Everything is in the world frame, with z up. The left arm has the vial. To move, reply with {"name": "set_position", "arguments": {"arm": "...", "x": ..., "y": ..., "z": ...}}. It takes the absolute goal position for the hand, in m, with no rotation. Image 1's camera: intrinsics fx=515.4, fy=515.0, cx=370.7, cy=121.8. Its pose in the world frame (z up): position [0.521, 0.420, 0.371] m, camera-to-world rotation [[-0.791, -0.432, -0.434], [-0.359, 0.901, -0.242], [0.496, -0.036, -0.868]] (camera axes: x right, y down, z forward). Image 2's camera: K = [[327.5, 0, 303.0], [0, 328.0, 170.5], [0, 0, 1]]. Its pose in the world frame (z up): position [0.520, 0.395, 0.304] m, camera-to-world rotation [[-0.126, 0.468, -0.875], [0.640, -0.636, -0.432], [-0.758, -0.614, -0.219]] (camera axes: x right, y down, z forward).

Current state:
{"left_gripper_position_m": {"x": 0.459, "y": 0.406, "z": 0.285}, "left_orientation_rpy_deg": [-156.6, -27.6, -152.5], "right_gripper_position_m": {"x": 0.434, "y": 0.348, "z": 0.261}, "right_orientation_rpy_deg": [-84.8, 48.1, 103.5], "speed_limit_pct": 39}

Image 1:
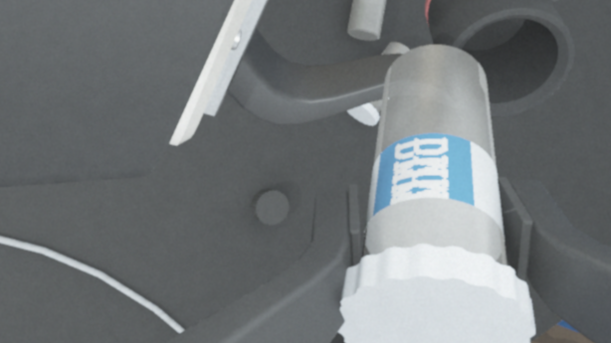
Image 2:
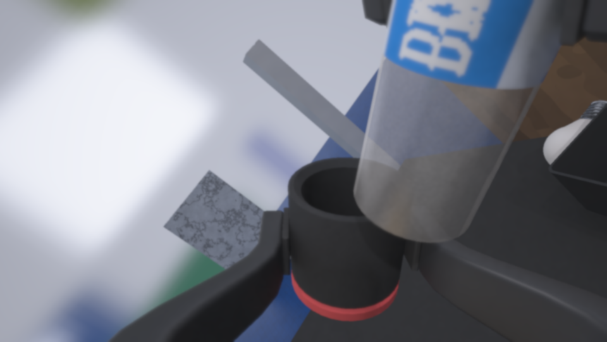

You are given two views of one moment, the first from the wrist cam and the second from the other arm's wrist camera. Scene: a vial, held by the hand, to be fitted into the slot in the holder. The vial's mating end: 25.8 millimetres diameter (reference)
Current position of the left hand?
{"x": 0.459, "y": 0.406, "z": 0.285}
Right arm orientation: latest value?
[-84.8, 48.1, 103.5]
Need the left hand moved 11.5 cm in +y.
{"name": "set_position", "arguments": {"arm": "left", "x": 0.459, "y": 0.521, "z": 0.285}}
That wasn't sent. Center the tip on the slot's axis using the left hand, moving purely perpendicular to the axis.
{"name": "set_position", "arguments": {"arm": "left", "x": 0.444, "y": 0.397, "z": 0.295}}
